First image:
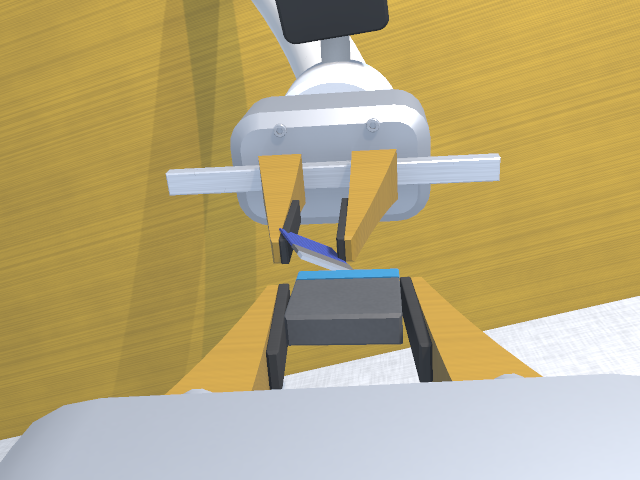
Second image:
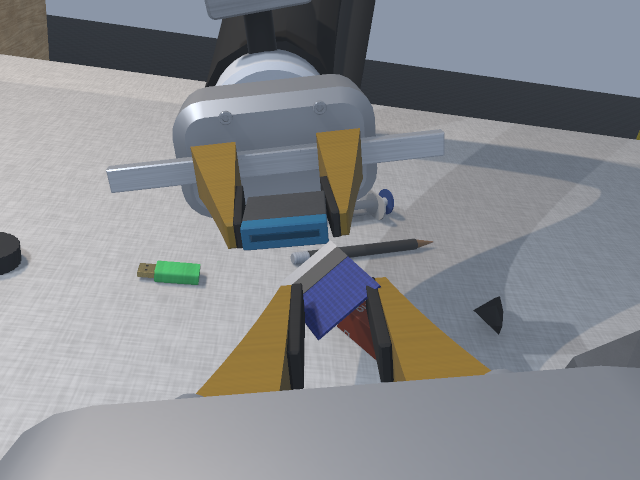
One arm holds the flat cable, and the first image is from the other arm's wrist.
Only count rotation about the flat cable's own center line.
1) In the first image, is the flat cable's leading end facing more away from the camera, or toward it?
toward

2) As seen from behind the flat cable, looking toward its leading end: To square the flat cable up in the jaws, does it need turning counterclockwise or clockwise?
clockwise
